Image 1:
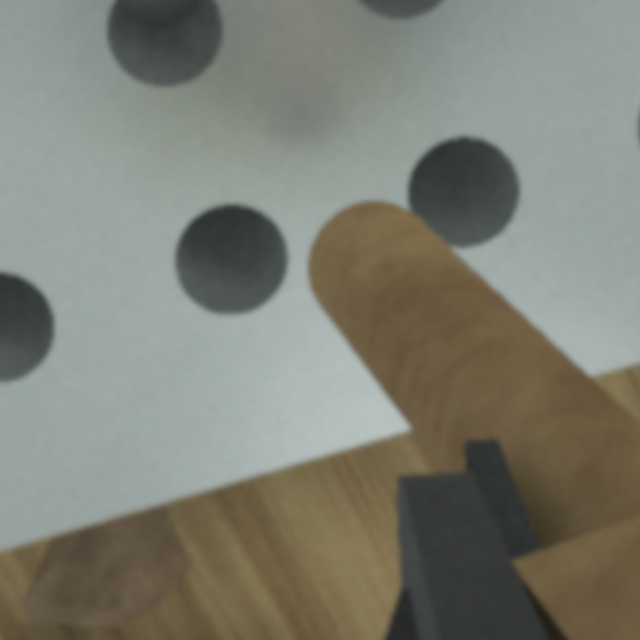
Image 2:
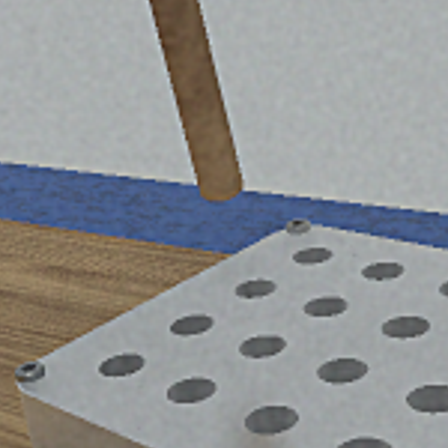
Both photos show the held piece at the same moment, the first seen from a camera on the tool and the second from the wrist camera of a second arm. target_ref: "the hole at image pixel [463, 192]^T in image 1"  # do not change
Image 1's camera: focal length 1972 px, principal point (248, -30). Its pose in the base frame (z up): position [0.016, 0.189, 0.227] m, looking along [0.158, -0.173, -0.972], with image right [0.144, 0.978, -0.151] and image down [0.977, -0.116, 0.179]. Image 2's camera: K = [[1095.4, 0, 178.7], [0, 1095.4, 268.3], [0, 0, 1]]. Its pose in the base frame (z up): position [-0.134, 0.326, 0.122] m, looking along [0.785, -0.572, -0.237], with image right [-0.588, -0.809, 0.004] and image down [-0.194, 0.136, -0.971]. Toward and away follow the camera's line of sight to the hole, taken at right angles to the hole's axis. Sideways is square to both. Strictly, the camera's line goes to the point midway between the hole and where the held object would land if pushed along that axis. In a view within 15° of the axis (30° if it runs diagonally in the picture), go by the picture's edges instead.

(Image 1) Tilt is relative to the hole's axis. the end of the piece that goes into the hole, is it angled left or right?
left
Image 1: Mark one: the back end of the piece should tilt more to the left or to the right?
left
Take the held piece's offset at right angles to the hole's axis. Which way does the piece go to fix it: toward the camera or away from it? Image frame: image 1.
Away from the camera, 8 mm.
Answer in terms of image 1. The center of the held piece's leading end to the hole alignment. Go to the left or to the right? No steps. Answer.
Right
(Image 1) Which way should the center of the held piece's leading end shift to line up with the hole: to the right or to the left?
Right
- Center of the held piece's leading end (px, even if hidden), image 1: (368, 261)
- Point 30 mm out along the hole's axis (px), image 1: (528, 280)
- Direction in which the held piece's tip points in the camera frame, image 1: [-0.17, -0.11, 0.98]
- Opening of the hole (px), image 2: (192, 325)
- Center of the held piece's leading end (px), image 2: (223, 194)
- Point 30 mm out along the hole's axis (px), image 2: (172, 208)
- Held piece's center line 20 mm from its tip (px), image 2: (203, 114)
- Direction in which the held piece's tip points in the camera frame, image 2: [0.25, 0.87, 0.42]
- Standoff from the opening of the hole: 30 mm
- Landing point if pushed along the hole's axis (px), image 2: (241, 309)
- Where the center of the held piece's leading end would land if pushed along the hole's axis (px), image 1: (328, 175)
